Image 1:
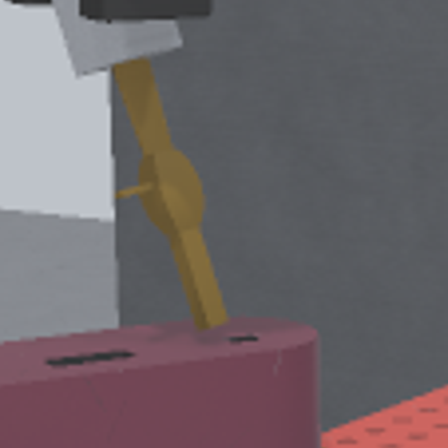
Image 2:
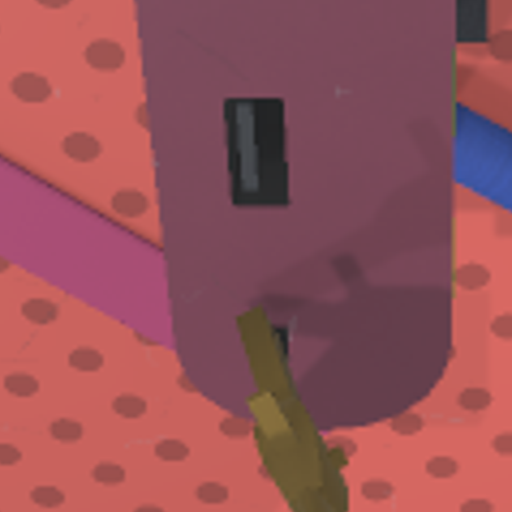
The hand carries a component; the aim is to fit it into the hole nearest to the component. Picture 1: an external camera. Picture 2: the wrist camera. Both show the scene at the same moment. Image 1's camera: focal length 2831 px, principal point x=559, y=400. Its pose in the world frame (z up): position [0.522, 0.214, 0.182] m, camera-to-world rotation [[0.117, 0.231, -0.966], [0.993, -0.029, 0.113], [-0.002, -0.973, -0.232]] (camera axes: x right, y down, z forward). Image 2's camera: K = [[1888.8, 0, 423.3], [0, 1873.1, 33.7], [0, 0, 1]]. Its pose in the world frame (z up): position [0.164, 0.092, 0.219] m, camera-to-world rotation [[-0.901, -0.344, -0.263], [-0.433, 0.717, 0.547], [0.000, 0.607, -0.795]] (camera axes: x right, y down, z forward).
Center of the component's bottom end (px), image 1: x=213, y=326
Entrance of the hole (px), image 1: x=242, y=339
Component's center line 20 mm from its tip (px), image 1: x=171, y=192
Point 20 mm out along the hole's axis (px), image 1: x=238, y=202
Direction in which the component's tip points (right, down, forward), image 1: [0.29, 0.95, 0.10]
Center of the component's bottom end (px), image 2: x=256, y=325
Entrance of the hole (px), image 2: x=270, y=342
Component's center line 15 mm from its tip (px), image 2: x=289, y=426
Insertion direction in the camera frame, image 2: [0.00, -0.61, 0.80]
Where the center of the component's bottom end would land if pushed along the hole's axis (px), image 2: x=258, y=305
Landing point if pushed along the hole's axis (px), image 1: x=213, y=344

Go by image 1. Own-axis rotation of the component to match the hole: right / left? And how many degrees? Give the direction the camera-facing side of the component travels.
Unclear from this view: somewhere between 43 degrees left and 11 degrees left. A closer look or another angle would help.

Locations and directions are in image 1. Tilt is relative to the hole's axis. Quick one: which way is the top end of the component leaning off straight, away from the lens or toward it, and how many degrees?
Away from the lens, 10°

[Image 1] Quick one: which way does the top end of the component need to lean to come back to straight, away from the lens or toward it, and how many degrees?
Toward the lens, 10°

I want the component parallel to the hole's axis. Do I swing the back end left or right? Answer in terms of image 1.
Right

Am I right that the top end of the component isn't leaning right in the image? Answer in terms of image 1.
Yes

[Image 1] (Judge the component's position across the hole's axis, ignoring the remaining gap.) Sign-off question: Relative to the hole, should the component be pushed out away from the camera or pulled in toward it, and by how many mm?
Out away from the camera, 3 mm

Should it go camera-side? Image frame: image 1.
No.
